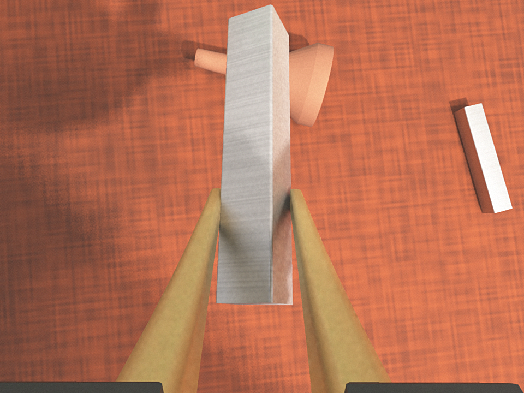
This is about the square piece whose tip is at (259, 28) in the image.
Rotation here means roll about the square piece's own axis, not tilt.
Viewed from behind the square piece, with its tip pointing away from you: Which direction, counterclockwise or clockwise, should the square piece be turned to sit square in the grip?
clockwise
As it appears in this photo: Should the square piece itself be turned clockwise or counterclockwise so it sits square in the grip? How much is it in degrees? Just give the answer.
clockwise, 25°
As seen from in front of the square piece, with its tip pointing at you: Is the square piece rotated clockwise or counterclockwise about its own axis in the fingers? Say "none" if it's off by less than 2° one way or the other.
clockwise
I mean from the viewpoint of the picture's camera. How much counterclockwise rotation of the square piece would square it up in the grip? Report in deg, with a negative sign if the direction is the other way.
-25
